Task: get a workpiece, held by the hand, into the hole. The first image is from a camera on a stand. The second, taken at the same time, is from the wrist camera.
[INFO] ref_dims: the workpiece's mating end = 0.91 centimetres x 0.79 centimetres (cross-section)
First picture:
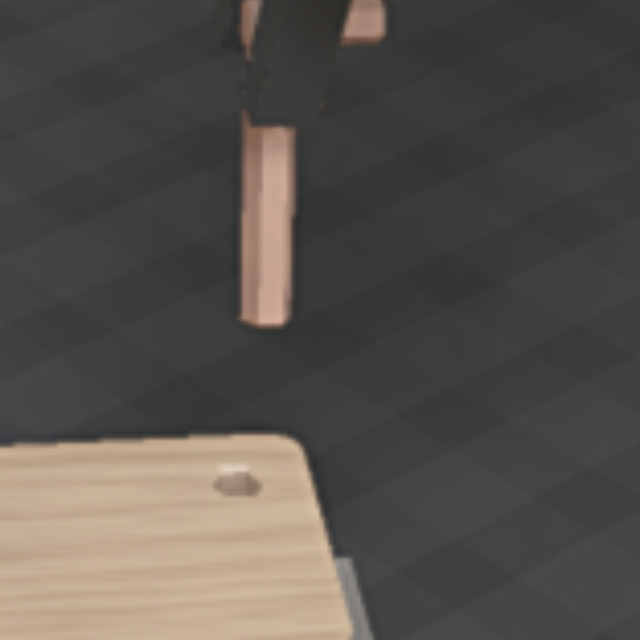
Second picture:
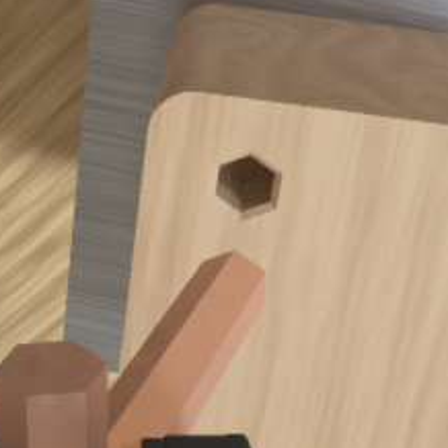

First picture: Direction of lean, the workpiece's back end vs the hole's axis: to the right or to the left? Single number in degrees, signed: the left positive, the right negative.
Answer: 1.4
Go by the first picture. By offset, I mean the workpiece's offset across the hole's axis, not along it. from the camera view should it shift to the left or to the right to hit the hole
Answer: to the left
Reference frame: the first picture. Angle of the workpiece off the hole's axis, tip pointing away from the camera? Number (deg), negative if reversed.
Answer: -13.6
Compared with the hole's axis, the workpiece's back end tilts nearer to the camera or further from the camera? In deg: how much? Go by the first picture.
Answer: further, 13.6°
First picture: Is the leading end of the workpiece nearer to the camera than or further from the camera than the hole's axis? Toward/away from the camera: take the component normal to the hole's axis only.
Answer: further
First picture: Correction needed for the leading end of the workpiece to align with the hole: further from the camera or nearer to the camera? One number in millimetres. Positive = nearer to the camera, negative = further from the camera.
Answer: 0.9
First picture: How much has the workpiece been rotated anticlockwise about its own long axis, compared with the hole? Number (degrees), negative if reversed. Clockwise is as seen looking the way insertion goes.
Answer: 5.9
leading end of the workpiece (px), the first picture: (265,320)
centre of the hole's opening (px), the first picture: (237,480)
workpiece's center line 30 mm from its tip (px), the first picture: (268,159)
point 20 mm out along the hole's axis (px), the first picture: (241,390)
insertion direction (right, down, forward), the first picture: [-0.02, 0.82, 0.57]
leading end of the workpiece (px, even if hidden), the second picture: (234,281)
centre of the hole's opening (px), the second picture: (244,186)
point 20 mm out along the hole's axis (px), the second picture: (238,251)
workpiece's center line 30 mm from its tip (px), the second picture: (151,407)
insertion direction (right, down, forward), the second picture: [0.16, -0.52, 0.84]
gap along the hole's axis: 34.8 mm
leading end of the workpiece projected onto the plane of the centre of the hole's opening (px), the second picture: (246,162)
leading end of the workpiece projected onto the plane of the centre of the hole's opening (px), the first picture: (257,479)
